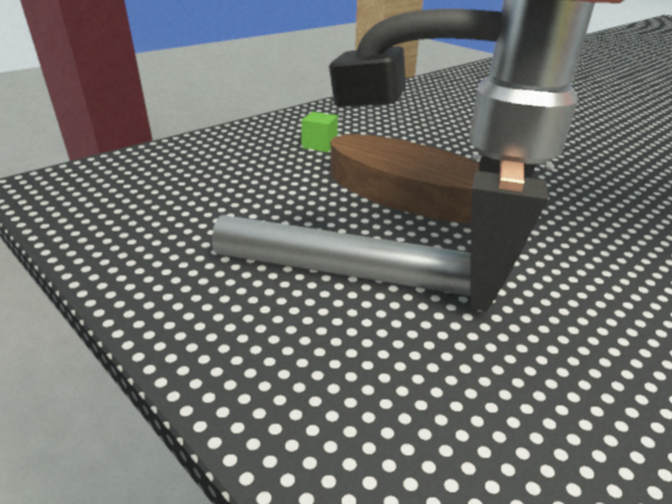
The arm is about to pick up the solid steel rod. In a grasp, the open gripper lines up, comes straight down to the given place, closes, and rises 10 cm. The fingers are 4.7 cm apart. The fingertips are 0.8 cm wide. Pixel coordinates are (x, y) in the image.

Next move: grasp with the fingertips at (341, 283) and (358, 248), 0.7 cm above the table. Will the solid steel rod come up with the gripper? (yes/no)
yes
